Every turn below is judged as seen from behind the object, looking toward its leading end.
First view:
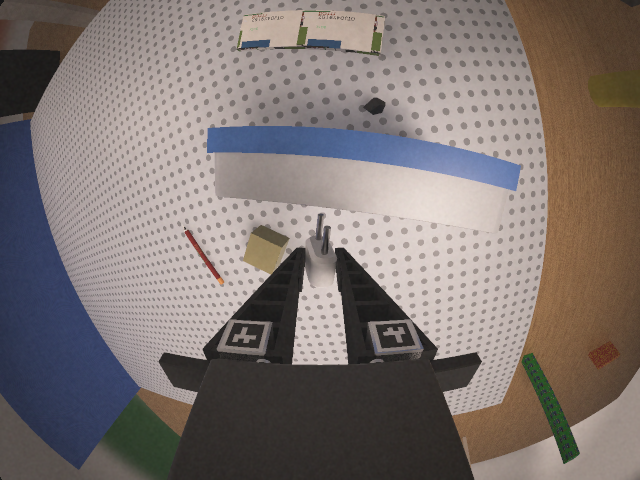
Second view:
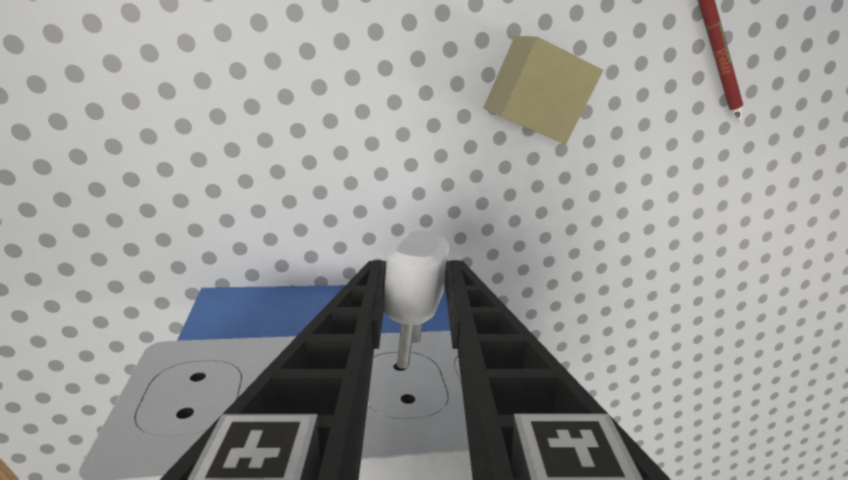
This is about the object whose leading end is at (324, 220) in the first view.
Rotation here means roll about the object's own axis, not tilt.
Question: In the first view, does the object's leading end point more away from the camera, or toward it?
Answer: Toward
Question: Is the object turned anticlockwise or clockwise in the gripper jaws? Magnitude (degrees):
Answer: Clockwise, 12 degrees
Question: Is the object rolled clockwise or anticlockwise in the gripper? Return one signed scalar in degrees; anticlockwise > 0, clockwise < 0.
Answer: -12
